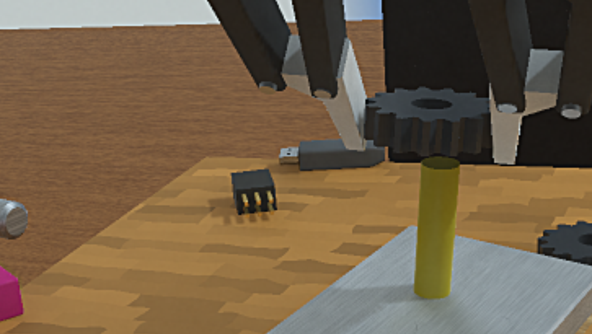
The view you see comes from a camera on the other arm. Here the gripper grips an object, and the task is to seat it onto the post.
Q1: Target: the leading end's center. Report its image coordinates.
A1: [429, 137]

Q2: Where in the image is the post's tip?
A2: [440, 163]

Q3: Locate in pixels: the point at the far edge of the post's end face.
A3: [440, 156]

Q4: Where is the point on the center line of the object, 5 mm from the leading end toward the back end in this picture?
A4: [430, 119]

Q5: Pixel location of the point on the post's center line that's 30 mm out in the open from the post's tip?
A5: [447, 59]

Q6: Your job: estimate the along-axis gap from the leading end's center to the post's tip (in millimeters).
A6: 7

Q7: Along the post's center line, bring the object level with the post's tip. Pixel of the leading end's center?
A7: [427, 160]

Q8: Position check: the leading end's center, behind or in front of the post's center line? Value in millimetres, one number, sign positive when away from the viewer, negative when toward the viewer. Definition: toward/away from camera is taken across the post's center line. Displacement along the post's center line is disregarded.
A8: +2

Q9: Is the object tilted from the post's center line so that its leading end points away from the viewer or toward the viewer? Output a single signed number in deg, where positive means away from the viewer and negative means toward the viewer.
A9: -2

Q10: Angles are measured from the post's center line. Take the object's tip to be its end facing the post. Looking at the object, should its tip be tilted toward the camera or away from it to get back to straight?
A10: away

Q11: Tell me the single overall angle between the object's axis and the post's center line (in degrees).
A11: 2
